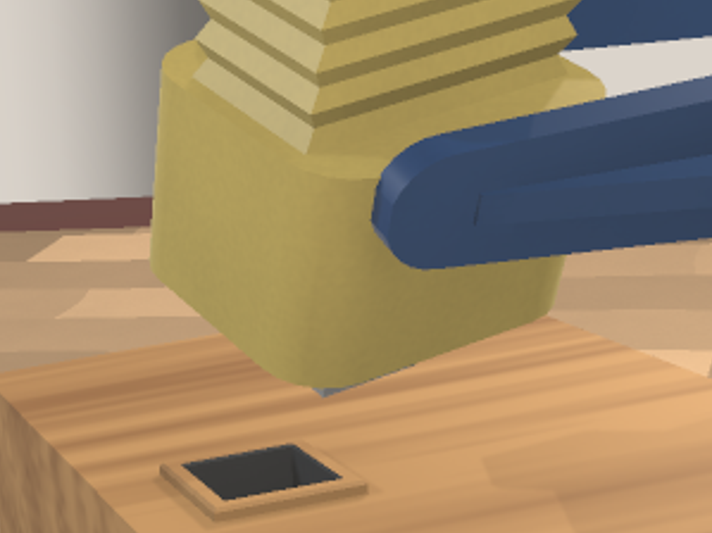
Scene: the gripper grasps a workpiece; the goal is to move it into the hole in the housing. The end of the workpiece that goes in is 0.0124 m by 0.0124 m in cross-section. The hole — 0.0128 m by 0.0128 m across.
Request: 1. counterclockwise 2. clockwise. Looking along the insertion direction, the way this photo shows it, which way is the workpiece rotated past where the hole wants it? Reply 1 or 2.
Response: 1
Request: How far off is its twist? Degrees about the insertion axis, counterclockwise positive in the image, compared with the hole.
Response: +13
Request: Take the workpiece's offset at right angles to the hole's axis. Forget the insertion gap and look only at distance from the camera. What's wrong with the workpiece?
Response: Too far from the camera.
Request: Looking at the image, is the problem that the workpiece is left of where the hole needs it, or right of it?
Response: It's right of it.
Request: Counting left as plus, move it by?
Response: 8 mm
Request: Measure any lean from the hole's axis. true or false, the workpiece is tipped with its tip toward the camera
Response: false
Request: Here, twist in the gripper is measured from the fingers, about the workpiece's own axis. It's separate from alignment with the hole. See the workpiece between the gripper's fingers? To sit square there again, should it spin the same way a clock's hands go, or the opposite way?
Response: It should spin the same way as a clock's hands, by 13°.
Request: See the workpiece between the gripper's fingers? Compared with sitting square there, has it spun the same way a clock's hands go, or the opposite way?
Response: It has spun the opposite way to a clock's hands, by 13°.
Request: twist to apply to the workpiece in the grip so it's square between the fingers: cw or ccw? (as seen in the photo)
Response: cw
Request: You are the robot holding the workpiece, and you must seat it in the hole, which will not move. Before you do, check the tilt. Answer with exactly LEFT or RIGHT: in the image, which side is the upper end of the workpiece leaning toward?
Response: RIGHT
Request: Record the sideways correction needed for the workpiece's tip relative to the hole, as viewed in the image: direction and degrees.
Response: Right, 8°
